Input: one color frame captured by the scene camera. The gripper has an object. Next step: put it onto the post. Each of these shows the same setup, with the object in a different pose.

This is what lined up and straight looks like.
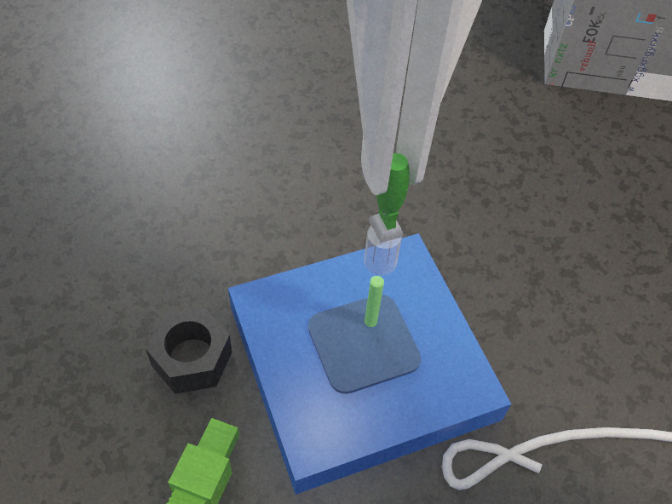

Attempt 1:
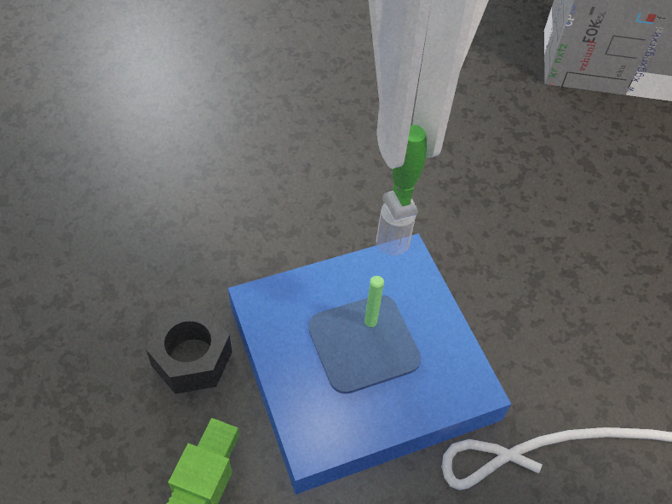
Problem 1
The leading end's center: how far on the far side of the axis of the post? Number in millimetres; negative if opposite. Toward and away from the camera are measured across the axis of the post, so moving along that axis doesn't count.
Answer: 4

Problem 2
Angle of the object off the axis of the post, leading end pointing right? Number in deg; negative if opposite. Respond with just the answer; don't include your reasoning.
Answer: -0.6

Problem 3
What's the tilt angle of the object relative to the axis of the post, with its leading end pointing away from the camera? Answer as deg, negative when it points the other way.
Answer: -1.2
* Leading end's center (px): [392, 242]
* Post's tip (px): [377, 280]

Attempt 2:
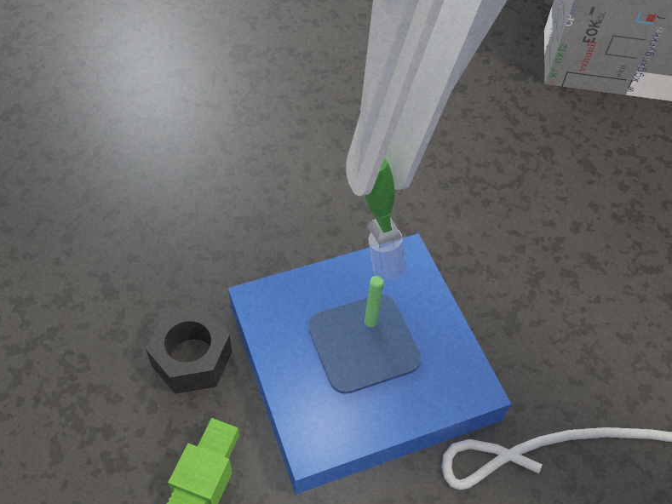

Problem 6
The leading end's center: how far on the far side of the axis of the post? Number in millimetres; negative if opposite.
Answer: 1

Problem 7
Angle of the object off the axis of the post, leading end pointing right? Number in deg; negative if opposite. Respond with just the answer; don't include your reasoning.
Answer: 10.4

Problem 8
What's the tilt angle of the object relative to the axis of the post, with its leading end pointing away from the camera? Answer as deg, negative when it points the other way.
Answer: -1.3
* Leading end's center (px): [389, 267]
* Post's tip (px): [377, 280]

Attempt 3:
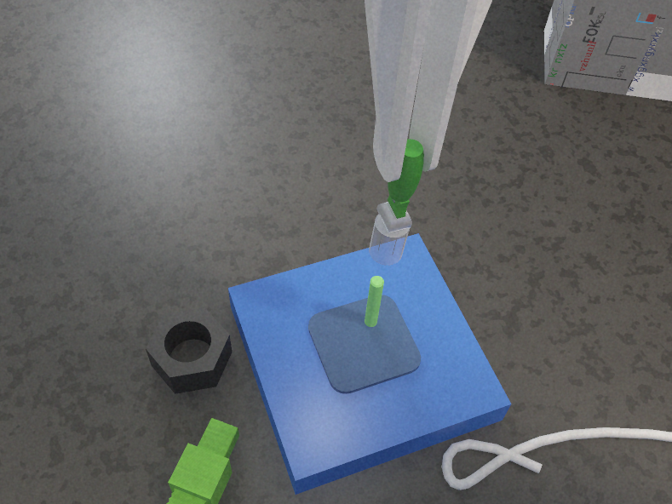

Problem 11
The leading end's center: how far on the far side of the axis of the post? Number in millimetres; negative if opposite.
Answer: -1

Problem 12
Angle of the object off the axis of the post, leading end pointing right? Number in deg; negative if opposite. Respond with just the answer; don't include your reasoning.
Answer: -2.6

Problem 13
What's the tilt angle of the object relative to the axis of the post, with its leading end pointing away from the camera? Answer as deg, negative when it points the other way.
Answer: 0.2
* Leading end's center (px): [385, 251]
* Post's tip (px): [377, 280]
